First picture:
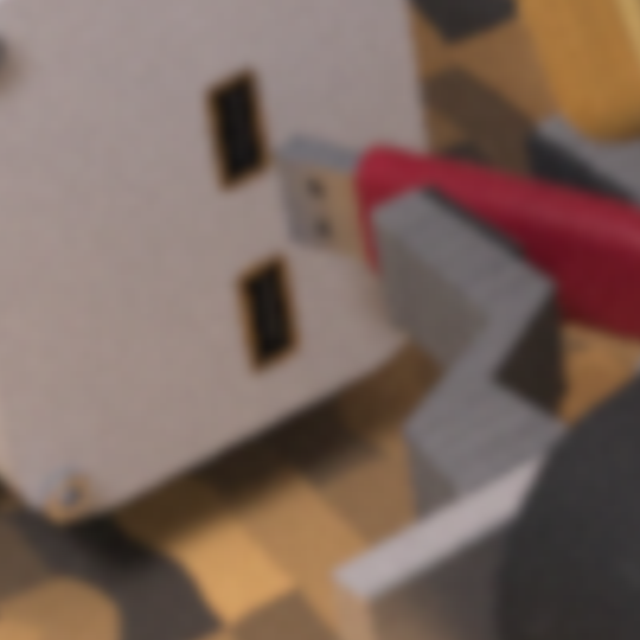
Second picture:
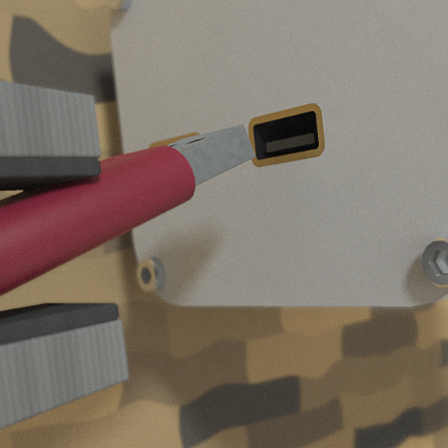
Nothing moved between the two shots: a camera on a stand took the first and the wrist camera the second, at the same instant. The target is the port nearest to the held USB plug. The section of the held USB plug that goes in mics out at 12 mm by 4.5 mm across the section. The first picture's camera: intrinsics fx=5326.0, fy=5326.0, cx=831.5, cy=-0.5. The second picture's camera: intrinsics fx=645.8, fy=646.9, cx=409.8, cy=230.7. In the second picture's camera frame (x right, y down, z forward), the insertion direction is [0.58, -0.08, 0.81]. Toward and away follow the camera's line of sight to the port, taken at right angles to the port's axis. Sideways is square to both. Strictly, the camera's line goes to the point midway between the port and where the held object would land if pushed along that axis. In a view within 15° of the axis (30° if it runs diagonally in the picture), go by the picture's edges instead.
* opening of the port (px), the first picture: (237, 130)
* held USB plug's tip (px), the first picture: (290, 187)
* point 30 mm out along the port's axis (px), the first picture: (391, 241)
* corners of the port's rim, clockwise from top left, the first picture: (210, 92), (249, 73), (264, 167), (226, 186)
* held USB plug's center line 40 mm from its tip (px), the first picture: (587, 262)
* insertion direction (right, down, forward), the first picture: [-0.63, -0.38, 0.67]
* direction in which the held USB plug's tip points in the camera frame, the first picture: [-0.85, -0.19, 0.49]
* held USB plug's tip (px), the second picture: (219, 147)
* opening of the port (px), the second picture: (284, 136)
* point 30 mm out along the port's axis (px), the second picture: (71, 125)
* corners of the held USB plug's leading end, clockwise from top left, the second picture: (184, 138), (244, 123), (257, 156), (196, 168)
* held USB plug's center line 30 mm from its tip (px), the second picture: (7, 240)
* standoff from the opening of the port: 8 mm
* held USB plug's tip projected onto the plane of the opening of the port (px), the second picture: (264, 148)
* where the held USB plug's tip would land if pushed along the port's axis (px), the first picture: (251, 158)
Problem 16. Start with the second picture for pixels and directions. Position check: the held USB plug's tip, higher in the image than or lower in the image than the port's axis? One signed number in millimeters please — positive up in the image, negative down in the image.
-2
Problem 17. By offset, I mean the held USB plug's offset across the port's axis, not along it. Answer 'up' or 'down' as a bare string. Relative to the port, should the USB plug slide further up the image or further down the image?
up
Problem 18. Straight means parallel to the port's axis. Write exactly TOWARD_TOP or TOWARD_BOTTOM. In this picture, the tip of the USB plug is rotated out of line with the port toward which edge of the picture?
TOWARD_TOP
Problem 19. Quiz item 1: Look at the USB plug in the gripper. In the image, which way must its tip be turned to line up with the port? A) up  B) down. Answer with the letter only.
B
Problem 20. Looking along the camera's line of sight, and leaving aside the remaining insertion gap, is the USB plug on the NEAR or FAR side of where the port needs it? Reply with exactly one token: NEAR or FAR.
FAR
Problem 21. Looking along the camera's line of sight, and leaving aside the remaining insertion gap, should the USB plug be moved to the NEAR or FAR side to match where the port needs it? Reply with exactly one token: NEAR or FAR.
NEAR
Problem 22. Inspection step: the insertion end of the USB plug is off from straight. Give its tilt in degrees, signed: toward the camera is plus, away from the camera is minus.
-6.4°
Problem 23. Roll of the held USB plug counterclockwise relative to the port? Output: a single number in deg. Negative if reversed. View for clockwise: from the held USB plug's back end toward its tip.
0.0
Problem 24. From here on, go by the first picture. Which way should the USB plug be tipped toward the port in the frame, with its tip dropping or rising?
rising
